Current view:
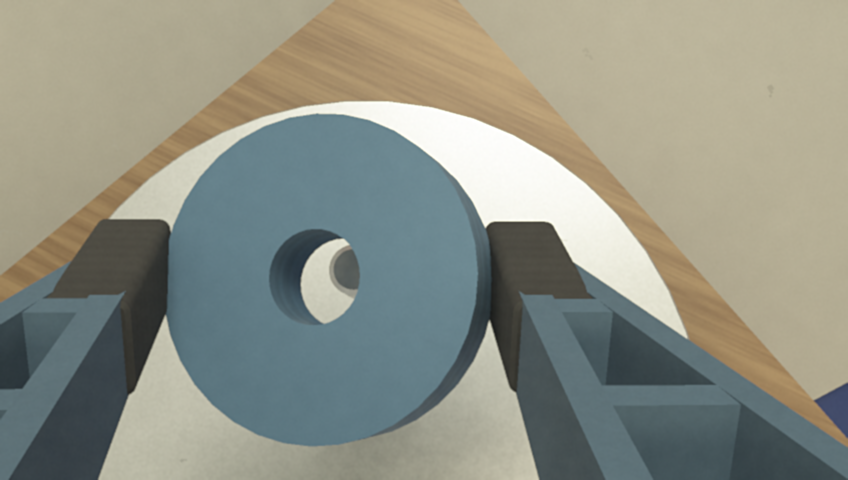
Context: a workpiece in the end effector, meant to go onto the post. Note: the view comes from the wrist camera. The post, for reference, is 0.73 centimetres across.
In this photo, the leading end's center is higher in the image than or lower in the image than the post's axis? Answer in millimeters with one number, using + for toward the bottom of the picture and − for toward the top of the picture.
3.0
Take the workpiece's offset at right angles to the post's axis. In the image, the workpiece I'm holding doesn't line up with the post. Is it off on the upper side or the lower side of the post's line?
lower
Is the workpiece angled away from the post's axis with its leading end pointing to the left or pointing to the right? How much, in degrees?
11° right
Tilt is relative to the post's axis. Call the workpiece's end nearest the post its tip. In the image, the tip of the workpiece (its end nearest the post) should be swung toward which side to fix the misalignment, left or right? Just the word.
left
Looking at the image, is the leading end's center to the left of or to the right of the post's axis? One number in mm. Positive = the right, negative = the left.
0.1
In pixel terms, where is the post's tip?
(353, 269)
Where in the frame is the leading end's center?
(342, 283)
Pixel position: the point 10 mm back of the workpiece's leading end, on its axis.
(315, 277)
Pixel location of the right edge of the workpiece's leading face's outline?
(494, 280)
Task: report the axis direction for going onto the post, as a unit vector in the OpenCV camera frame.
[0.06, 0.13, 0.99]
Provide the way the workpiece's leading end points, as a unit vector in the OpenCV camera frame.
[0.25, 0.11, 0.96]
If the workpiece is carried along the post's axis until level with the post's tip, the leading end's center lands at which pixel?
(354, 290)
